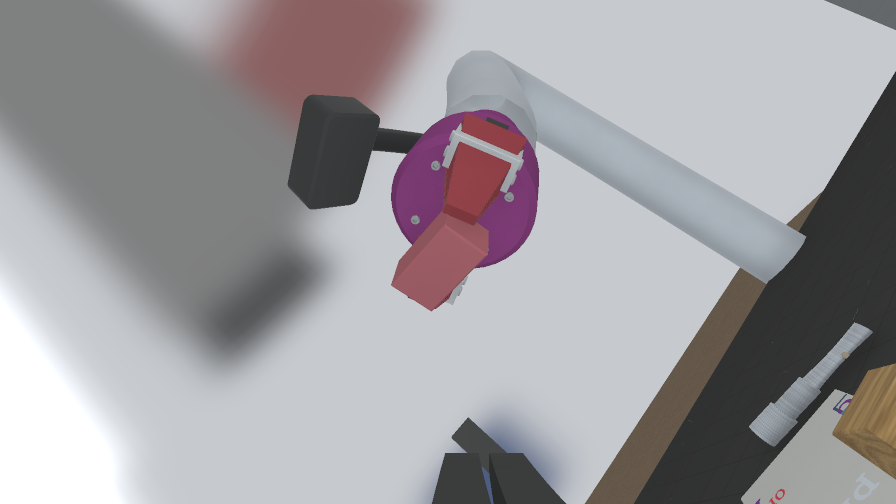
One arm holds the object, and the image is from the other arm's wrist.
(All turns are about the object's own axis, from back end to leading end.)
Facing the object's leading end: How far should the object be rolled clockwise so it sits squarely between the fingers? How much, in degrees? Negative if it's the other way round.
-17.1
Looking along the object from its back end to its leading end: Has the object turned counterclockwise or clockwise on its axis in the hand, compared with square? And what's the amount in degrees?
17.1 deg counterclockwise
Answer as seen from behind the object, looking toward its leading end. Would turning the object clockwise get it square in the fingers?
yes
